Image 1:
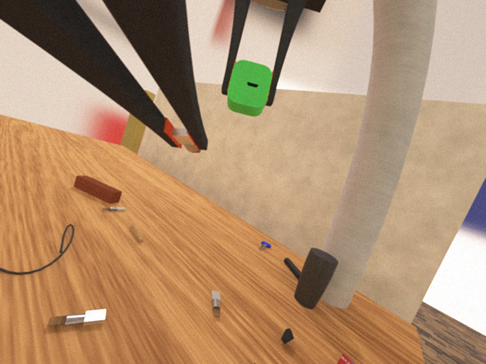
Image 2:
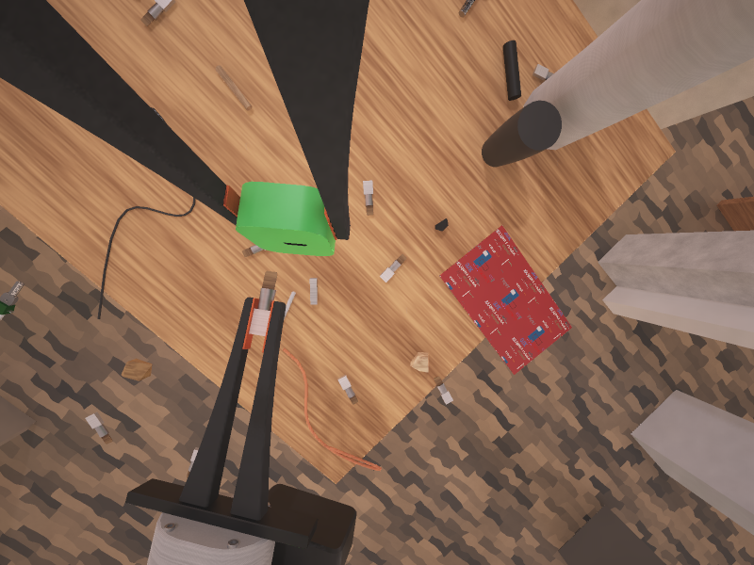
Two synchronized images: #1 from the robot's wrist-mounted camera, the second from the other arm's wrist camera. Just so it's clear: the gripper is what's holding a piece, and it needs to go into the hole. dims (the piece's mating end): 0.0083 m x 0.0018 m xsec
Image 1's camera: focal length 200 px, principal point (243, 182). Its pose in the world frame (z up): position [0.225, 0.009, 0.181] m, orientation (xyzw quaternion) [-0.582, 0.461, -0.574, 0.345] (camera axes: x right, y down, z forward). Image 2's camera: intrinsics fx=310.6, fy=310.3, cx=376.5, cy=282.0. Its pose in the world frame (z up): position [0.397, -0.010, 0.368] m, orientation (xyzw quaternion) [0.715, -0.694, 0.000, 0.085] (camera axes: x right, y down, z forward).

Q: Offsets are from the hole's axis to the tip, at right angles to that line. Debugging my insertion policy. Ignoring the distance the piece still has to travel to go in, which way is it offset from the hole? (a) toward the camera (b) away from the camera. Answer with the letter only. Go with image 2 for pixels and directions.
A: b
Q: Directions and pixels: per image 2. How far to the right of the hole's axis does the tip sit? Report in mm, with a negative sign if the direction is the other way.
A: -9.1
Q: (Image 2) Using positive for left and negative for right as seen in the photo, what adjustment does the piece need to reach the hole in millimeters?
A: -9.1 mm
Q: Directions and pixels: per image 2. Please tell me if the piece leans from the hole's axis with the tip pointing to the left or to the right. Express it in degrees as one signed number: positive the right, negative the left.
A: 4
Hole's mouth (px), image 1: (252, 84)
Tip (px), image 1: (195, 151)
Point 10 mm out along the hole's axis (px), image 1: (254, 77)
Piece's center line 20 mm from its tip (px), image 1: (189, 143)
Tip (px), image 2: (272, 271)
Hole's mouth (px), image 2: (295, 244)
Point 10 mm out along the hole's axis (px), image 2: (292, 268)
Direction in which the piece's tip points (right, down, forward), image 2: [0.15, -0.98, 0.14]
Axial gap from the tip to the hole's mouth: 2.0 mm
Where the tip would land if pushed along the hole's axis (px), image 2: (272, 268)
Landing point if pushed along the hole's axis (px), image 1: (196, 152)
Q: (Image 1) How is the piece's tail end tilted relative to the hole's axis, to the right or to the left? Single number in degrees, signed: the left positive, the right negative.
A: 4
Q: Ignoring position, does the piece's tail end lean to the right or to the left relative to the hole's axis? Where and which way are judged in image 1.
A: Left
